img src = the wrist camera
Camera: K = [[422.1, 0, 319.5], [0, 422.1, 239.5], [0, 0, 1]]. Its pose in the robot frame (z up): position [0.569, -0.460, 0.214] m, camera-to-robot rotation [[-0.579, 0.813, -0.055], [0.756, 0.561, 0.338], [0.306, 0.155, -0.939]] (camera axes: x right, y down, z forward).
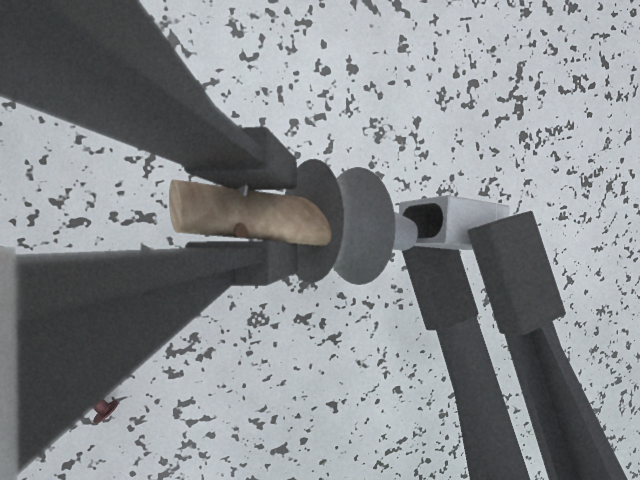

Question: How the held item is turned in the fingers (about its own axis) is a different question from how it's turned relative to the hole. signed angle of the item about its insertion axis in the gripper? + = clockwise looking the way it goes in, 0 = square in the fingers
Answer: +20°

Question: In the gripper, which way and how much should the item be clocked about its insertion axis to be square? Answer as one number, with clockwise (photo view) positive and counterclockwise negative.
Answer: -20°

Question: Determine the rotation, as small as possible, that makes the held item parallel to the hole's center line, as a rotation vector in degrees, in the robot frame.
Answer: [0, 0, 0]

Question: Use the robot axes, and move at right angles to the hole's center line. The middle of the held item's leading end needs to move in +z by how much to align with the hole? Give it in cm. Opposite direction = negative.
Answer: 0.70

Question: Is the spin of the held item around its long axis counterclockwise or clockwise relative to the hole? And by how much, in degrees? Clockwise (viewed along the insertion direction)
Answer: 20° clockwise

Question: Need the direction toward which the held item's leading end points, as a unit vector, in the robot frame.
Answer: [-0.48, 0.87, -0.12]

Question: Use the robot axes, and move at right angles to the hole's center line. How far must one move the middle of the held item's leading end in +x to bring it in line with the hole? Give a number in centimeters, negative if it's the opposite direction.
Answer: -0.42

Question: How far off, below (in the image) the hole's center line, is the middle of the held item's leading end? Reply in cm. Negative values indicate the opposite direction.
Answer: 0.39

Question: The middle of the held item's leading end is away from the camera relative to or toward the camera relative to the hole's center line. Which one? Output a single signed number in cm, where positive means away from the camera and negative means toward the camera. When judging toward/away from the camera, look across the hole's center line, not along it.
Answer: 0.73

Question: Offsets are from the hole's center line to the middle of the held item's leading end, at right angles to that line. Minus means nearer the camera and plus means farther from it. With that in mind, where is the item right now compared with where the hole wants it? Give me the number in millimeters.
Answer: +7.3 mm

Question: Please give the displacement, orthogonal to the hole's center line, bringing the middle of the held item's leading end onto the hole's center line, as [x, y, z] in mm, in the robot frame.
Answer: [-4.2, -1.3, 7.0]

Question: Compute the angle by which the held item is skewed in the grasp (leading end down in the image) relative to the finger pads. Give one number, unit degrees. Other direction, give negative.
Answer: 5

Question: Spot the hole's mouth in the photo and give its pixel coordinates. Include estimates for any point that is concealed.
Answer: [420, 221]

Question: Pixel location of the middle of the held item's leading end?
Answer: [401, 230]

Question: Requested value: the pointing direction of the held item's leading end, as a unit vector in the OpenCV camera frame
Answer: [0.90, 0.08, 0.43]

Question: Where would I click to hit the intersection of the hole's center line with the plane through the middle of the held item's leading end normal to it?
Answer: [415, 220]
